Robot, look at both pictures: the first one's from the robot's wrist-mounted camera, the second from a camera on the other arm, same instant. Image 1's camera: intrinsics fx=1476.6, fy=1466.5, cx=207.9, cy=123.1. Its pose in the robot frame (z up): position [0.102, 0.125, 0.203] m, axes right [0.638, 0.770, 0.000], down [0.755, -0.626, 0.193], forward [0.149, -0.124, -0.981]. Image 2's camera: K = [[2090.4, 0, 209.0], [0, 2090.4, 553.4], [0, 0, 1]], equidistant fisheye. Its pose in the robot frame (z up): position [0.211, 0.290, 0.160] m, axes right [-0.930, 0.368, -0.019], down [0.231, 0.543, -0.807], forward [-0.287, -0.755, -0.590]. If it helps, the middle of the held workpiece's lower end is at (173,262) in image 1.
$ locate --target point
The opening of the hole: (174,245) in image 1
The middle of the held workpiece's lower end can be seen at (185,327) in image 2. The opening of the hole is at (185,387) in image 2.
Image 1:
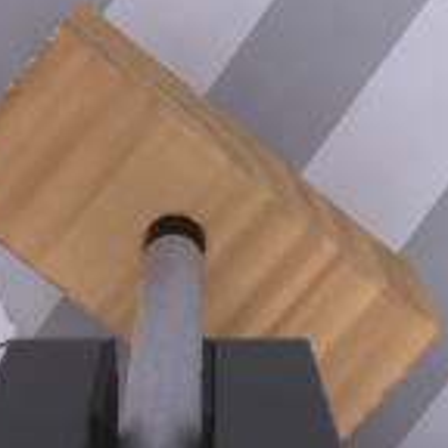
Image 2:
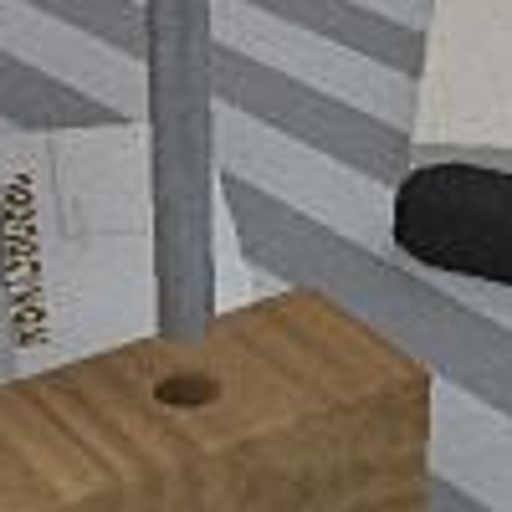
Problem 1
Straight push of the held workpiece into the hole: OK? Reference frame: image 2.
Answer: Yes. It's lined up and straight, so guide it straight in.
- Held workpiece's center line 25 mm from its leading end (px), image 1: (168,333)
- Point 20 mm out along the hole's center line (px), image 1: (170,295)
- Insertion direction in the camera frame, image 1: [0.00, -0.19, 0.98]
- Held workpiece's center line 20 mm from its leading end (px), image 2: (181,174)
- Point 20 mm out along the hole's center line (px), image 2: (181,239)
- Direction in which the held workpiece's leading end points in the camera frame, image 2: [0.02, 0.81, 0.59]
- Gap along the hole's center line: 8 mm
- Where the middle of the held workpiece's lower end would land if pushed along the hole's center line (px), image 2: (187,388)
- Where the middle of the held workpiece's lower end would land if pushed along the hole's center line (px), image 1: (175,243)

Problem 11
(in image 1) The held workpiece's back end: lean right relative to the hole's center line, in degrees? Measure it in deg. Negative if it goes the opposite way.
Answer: 0
